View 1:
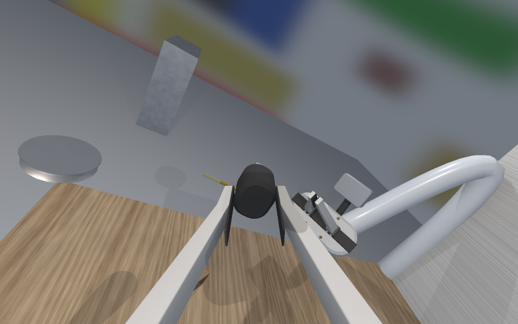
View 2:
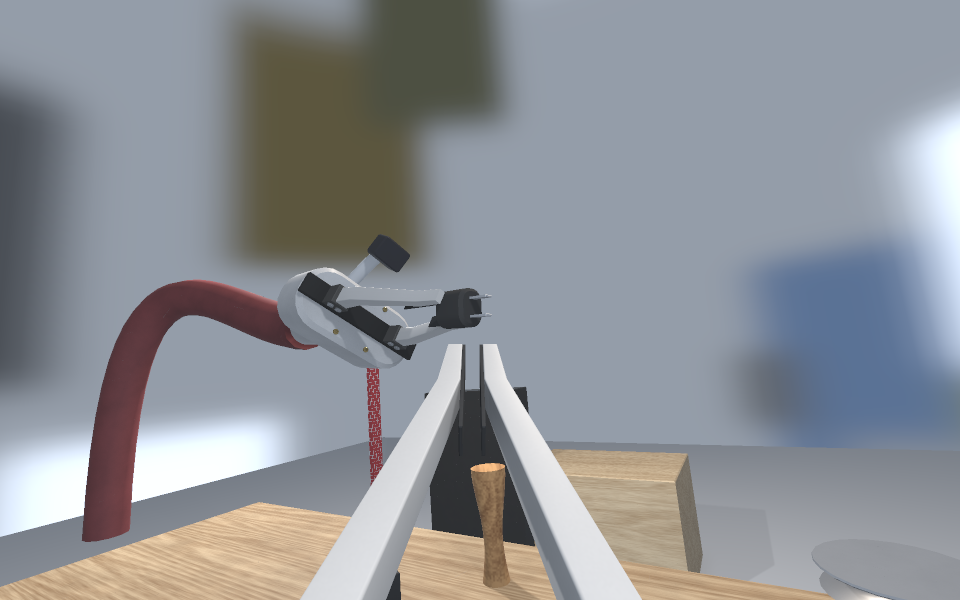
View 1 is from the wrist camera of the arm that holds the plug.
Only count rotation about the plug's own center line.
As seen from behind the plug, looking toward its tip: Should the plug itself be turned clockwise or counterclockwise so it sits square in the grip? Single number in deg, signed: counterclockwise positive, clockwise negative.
29.2
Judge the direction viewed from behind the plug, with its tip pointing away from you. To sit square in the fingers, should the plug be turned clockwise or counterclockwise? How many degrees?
Counterclockwise, 29.2°
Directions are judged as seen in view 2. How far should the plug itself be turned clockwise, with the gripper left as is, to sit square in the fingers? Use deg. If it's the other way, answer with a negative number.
29.2
